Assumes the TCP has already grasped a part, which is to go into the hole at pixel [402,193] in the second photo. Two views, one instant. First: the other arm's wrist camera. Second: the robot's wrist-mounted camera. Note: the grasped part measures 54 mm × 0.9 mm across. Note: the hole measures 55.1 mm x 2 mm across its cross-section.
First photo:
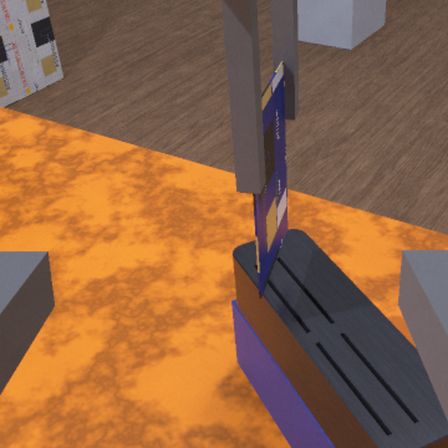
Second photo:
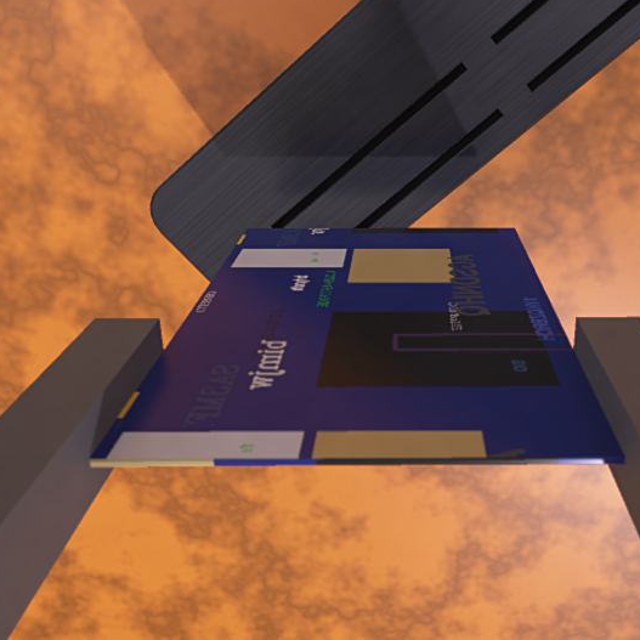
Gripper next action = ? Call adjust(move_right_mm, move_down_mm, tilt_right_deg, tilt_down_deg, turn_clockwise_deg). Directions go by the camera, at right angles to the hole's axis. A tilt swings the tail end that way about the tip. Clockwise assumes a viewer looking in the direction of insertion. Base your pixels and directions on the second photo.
adjust(4.2, -3.3, 0, 0, -40)
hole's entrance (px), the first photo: [280, 296]
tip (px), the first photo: [274, 261]
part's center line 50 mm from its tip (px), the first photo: [270, 167]
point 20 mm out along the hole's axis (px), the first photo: [279, 263]
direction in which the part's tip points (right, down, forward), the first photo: [0.04, 0.80, 0.59]
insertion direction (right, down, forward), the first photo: [0.04, 0.80, 0.59]
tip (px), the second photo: [381, 229]
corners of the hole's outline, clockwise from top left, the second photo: [309, 265], [496, 109], [502, 117], [315, 271]
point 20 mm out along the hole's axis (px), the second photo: [402, 217]
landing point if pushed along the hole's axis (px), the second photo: [383, 208]
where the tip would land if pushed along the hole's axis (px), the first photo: [276, 289]
